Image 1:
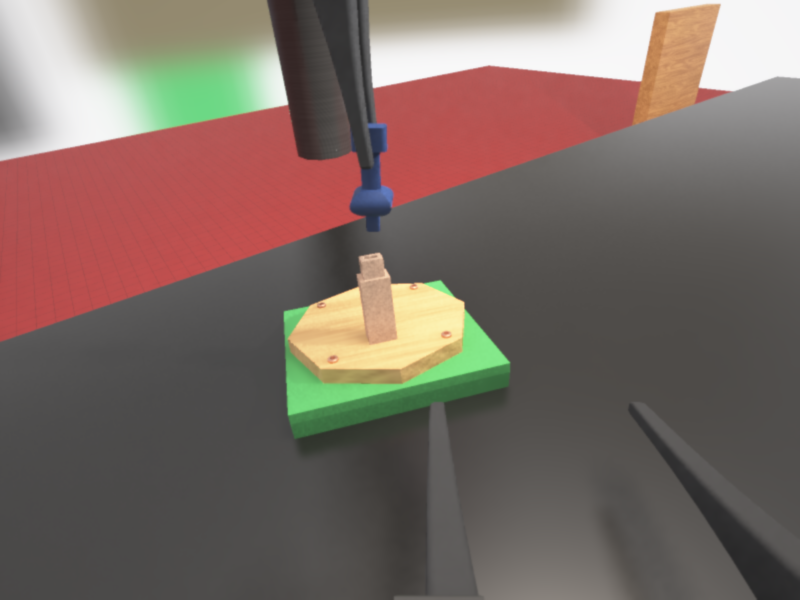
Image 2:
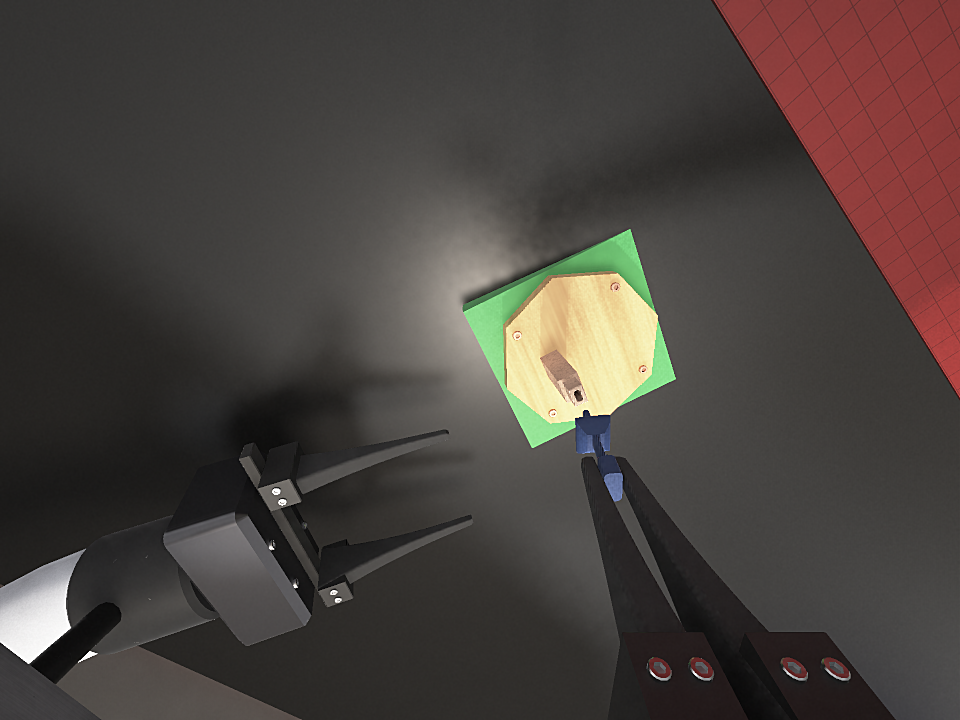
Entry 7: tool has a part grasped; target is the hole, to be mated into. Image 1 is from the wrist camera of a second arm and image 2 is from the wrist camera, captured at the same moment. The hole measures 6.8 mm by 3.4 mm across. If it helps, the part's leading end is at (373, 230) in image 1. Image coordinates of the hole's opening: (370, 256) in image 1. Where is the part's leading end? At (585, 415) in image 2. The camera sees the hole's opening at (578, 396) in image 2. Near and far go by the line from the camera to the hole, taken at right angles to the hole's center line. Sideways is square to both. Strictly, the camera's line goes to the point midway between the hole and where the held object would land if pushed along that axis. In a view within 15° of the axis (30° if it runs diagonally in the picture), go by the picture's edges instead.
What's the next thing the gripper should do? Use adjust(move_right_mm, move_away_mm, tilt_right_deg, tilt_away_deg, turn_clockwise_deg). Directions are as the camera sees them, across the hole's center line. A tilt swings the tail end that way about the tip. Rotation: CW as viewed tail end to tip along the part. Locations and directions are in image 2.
adjust(3.1, -2.1, 10, -1, -17)
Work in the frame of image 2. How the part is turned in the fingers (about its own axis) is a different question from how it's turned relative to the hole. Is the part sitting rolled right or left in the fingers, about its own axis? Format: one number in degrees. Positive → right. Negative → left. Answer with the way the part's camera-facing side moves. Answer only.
-7
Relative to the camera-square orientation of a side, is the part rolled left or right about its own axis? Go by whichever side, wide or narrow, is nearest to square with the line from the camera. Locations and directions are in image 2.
right
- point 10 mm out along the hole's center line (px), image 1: (367, 237)
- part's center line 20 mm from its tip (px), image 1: (371, 189)
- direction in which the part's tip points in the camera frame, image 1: [0.01, 0.82, 0.57]
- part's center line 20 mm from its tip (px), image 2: (595, 441)
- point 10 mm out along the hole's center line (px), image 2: (585, 404)
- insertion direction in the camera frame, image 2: [-0.14, -0.36, 0.92]
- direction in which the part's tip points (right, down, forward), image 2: [0.00, -0.47, 0.88]
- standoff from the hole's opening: 14 mm
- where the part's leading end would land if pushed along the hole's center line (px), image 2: (575, 402)
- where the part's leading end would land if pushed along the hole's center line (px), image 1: (377, 257)
